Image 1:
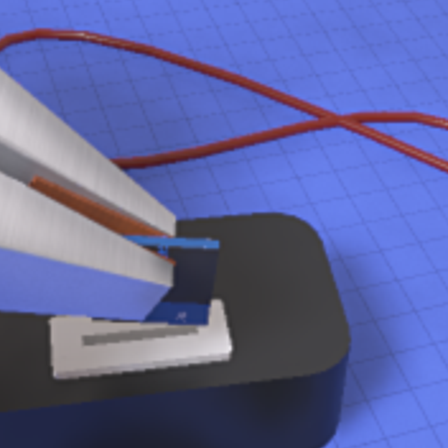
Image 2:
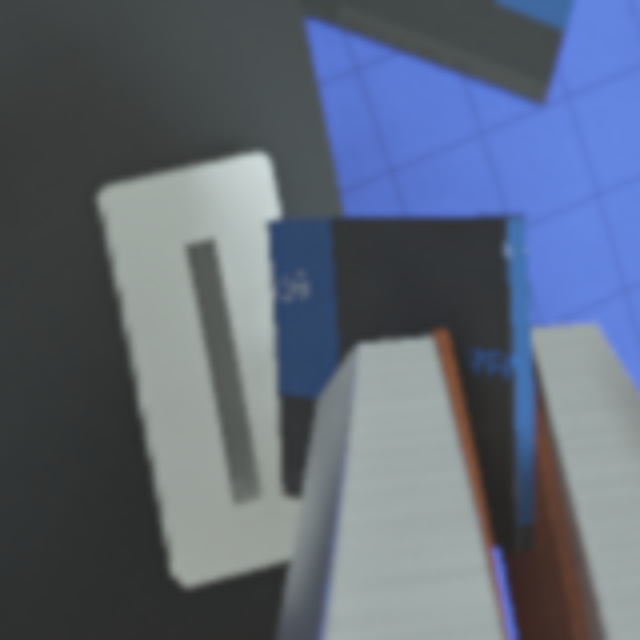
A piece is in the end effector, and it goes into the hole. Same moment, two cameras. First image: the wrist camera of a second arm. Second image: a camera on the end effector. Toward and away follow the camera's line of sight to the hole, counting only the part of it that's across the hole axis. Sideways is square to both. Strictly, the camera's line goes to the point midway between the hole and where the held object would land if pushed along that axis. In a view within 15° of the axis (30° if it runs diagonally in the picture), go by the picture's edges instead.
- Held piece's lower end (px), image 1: [150, 319]
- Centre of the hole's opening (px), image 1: [140, 334]
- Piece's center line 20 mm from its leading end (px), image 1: [153, 272]
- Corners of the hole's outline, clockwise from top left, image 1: [81, 336], [196, 323], [198, 333], [82, 346]
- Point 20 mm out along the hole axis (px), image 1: [137, 269]
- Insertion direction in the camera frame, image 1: [-0.08, 0.72, 0.69]
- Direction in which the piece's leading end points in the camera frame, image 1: [-0.16, 0.51, 0.85]
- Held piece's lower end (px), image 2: [283, 357]
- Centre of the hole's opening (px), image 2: [225, 373]
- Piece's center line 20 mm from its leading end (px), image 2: [423, 373]
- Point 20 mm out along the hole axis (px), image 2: [293, 415]
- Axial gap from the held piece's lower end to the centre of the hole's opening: 0.008 m
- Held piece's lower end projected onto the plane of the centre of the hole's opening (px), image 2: [256, 343]
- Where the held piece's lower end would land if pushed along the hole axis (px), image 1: [151, 345]
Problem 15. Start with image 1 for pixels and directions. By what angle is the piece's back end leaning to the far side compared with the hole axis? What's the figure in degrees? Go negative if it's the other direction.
-16
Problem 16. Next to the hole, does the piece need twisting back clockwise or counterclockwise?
counterclockwise
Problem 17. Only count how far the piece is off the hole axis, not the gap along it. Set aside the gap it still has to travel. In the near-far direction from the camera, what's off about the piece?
It's too near the camera.
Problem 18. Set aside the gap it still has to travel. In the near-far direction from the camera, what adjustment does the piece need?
Move it farther from the camera.
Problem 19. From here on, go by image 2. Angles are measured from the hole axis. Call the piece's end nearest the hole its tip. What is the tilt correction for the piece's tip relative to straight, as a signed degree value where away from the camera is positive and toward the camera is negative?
+11°
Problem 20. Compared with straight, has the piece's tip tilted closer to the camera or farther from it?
Closer to the camera.
